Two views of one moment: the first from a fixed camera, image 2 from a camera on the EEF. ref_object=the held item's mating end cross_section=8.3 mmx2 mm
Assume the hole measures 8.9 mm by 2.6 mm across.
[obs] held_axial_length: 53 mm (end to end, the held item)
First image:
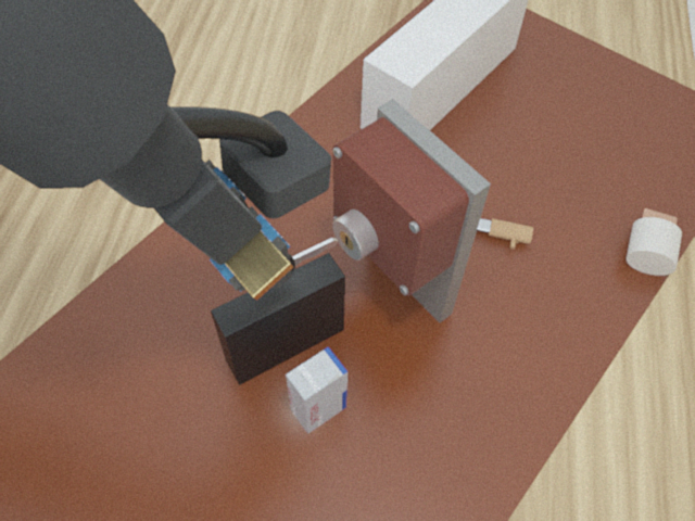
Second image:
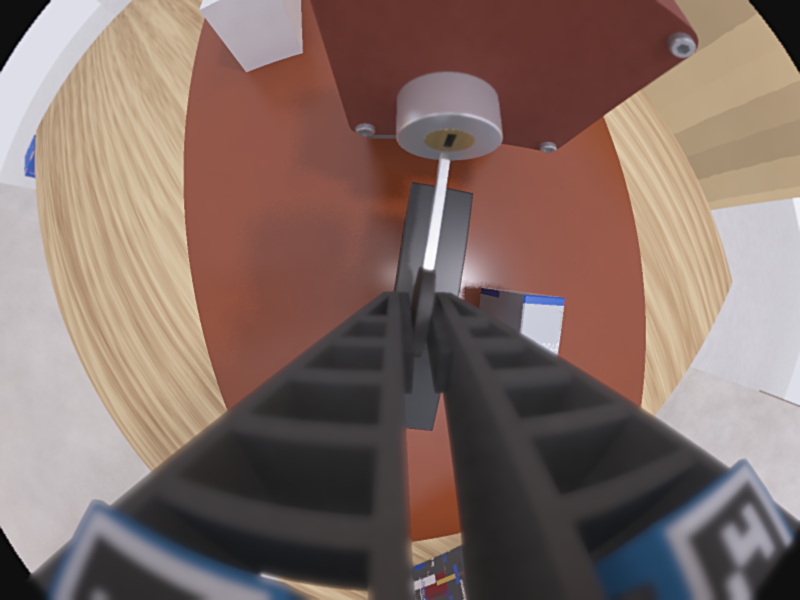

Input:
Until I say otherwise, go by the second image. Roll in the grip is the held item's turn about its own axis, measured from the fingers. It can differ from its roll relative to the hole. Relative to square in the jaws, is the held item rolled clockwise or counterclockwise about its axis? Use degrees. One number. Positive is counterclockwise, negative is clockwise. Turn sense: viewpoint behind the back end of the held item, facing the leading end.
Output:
0

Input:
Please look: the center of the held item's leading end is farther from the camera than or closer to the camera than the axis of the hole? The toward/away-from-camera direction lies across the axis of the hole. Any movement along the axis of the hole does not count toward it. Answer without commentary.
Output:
closer

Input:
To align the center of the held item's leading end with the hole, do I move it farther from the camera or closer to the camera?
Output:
farther

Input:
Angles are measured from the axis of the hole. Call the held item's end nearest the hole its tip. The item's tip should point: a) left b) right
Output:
a

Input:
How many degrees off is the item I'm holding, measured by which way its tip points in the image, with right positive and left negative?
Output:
9°
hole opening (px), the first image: (346, 240)
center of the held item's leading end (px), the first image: (337, 240)
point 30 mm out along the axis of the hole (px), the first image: (308, 265)
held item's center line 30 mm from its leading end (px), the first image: (294, 261)
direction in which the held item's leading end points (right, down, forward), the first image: [0.86, -0.43, 0.27]
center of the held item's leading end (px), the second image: (444, 155)
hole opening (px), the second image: (449, 140)
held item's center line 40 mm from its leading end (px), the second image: (420, 304)
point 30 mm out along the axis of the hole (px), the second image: (451, 244)
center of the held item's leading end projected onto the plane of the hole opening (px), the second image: (443, 135)
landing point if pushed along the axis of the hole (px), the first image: (344, 235)

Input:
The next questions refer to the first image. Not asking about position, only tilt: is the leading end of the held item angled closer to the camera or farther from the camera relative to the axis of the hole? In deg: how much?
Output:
closer, 5°

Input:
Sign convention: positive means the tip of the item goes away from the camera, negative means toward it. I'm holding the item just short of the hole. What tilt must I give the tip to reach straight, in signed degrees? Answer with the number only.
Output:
5
